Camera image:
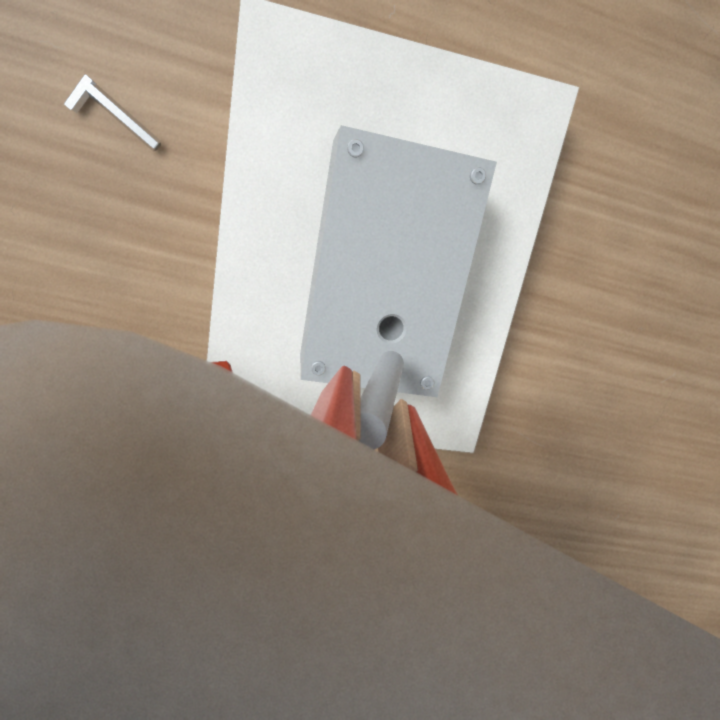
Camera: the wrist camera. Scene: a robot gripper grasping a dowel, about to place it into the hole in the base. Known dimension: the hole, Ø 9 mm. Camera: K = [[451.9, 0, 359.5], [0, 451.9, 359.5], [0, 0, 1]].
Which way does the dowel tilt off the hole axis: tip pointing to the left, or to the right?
right

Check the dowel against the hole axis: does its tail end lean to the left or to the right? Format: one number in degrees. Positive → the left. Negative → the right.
16

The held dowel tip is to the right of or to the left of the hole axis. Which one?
left

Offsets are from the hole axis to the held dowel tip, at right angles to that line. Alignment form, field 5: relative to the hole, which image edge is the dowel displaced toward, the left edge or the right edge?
Left edge

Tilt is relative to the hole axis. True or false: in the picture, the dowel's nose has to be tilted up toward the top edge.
True

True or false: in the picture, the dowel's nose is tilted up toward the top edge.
False

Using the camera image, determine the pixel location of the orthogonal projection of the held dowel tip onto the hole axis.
(400, 339)

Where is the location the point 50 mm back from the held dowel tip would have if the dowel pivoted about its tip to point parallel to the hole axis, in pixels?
(434, 433)

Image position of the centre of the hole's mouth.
(391, 329)

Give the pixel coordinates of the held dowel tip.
(391, 363)

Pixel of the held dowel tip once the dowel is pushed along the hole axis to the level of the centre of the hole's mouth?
(383, 350)

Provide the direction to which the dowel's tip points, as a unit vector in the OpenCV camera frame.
[0.16, -0.24, 0.96]

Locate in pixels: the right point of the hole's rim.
(404, 328)

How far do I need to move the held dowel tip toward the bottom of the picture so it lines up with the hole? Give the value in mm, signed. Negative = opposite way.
-8.0

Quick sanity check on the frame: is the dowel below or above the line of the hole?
Below

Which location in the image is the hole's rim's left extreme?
(379, 329)
